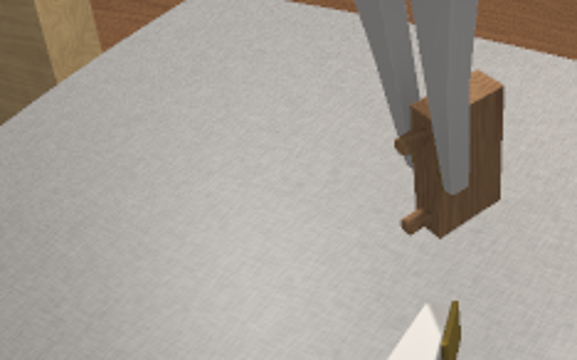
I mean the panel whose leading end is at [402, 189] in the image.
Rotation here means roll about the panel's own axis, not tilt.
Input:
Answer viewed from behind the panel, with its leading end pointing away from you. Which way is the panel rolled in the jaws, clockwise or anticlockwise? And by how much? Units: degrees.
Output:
Anticlockwise, 10 degrees

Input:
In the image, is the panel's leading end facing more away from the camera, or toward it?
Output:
Toward

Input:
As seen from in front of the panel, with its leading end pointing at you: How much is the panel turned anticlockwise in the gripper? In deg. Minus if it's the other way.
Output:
-10
